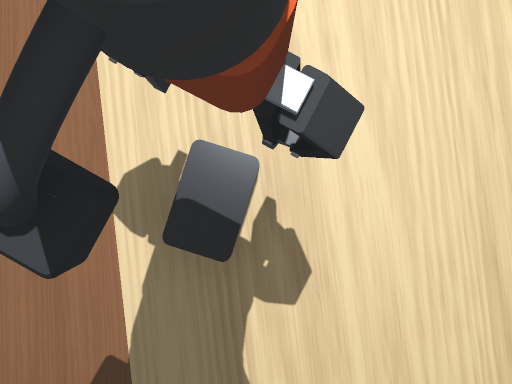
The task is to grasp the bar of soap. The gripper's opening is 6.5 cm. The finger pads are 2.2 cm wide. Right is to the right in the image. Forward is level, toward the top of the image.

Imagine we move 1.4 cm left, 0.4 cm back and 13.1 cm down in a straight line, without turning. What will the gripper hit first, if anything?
The bar of soap
